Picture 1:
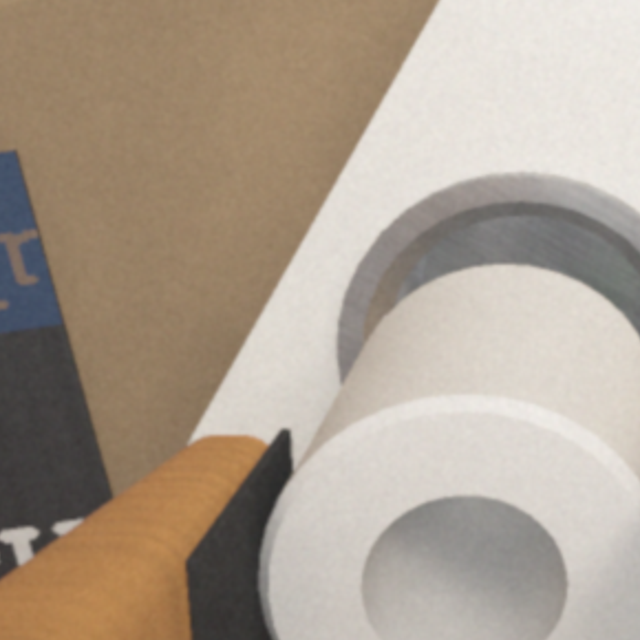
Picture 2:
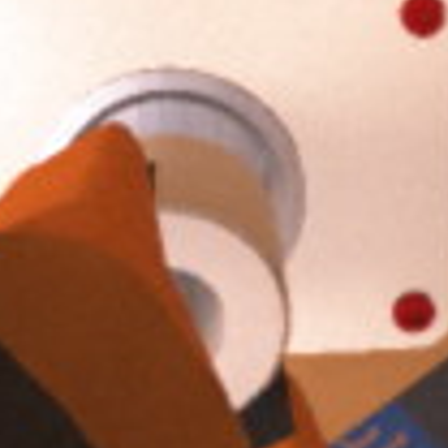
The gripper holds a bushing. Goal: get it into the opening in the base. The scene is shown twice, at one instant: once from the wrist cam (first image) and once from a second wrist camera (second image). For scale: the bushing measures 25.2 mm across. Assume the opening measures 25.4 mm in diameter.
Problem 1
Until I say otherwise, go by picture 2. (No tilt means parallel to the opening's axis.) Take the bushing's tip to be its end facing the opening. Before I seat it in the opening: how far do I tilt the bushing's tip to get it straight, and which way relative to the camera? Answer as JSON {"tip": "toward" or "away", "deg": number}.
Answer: {"tip": "toward", "deg": 2}
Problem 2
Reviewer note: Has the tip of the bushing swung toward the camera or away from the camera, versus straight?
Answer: The tip has swung 2° away from the camera.
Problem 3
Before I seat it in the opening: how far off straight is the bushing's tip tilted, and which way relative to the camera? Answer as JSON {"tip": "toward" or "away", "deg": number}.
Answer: {"tip": "away", "deg": 2}
